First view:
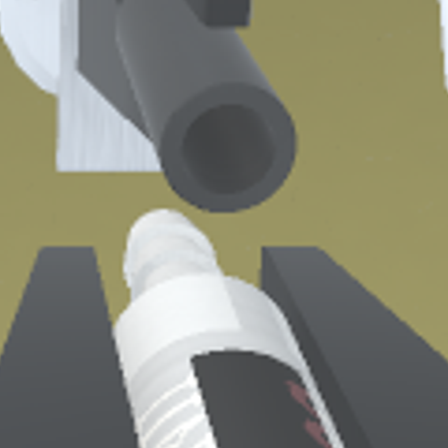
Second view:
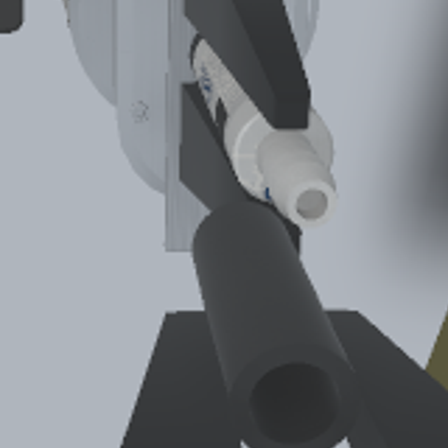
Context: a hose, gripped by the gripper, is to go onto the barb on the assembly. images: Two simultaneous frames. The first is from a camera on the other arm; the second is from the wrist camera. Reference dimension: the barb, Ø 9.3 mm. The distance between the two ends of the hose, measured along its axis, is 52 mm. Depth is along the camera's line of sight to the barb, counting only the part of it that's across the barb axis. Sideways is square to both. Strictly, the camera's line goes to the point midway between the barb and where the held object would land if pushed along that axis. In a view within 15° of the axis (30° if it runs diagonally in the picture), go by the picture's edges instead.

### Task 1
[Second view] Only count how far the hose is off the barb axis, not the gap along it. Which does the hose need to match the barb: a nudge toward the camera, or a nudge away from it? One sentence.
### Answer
It needs a nudge toward the camera.
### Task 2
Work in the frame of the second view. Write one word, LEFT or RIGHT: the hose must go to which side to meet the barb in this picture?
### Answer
RIGHT
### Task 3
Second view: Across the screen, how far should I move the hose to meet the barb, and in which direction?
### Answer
11.9 mm to the right
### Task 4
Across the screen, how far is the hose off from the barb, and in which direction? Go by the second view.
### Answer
11.9 mm to the left
